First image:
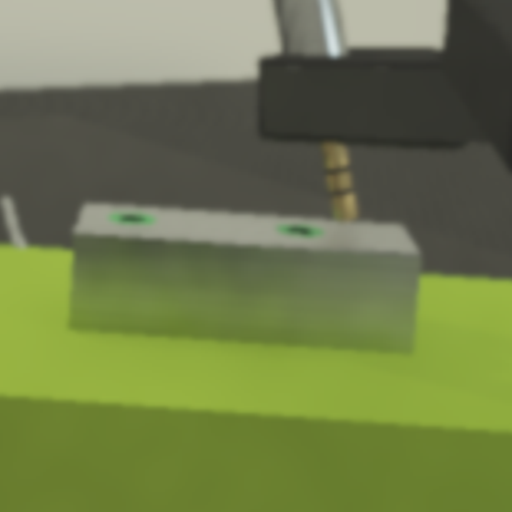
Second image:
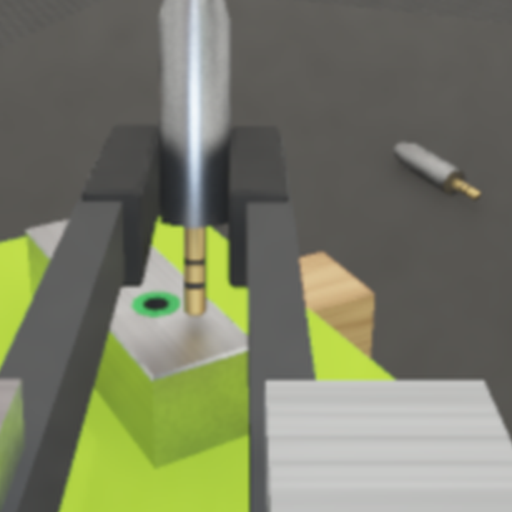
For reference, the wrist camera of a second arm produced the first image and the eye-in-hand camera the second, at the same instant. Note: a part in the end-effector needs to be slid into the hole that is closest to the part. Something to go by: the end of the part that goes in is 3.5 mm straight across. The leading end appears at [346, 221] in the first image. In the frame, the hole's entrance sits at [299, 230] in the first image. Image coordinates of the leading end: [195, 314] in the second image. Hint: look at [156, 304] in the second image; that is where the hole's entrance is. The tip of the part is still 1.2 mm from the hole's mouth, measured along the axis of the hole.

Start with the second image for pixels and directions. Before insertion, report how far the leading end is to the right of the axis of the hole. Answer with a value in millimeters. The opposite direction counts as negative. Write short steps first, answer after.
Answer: Leading end at [195, 314], hole at [156, 304]
Gap along the axis ≈ 1.2 mm
Pushed straight in, it lands at [195, 321]
Its miss has a component of 38.8 px to the right
Scale that way ≈ 6.64 px/mm
Offset = 38.8 / 6.64 = 5.8 mm
=> 5.8
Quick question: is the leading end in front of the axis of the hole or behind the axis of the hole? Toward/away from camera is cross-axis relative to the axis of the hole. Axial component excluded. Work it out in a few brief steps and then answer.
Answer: The second image: leading end at [195, 314], hole at [156, 304]
The first image: leading end at [346, 221], hole at [299, 230]
Let g be the gap along the axis, d the offset away from the second image's camera, and s the offset to the right in the second image
s ≈ 5.8 mm
In the second image it looks -1.8 mm out along the axis: 0.86 g + 0.51 d - 0.01 s = -1.8
In the first image it looks 7.1 mm across the axis (right is positive): -0.94 d + 0.35 s = 7.1
Solving: g = 1.2 mm, d = -5.4 mm
=> In front
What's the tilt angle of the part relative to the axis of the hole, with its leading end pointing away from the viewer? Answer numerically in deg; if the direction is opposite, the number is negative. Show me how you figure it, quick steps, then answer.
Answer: If it were straight, the part would be seen about 59° from end-on
It's seen about 75° from end-on
Its top leans 75 - 59 = 16° away from the viewer, so its leading end points toward the viewer
=> -16
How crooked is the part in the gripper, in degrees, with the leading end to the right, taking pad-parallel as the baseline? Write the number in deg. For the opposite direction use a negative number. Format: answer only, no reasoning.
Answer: 0
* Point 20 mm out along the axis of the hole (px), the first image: [309, 102]
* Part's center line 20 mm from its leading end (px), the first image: [323, 95]
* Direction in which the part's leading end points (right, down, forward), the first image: [0.18, 0.98, -0.05]
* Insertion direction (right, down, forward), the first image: [-0.06, 0.99, 0.09]
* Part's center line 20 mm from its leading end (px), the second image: [194, 180]
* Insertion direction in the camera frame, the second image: [-0.02, 0.92, 0.39]
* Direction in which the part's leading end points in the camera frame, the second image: [0.00, 0.99, 0.12]
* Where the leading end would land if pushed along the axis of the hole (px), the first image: [345, 229]
